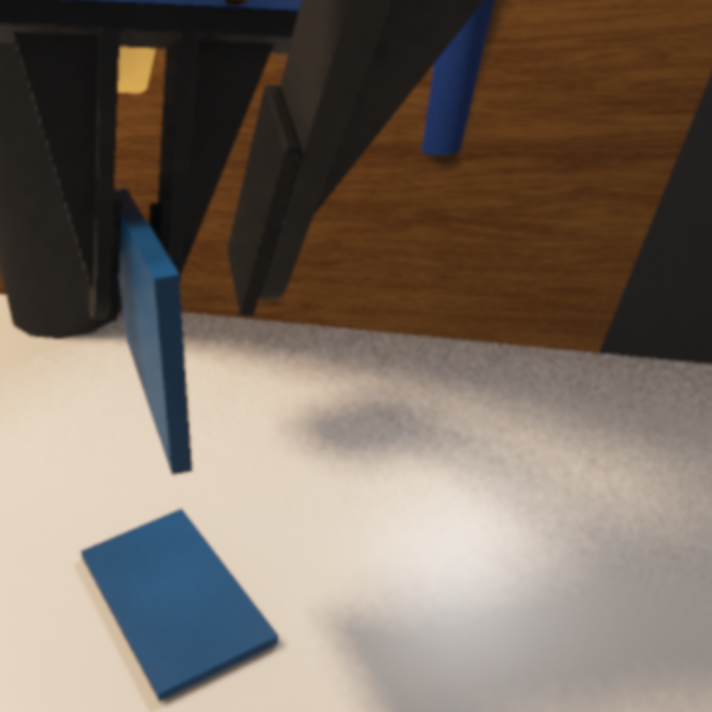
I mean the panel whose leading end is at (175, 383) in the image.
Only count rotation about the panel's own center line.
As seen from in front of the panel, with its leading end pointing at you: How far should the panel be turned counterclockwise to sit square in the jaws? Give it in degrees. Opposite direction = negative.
-11

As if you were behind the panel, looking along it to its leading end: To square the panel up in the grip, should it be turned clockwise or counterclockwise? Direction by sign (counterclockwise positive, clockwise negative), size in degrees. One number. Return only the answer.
11

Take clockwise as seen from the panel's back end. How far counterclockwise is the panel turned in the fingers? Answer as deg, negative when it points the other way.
-11

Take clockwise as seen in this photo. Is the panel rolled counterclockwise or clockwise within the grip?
Counterclockwise
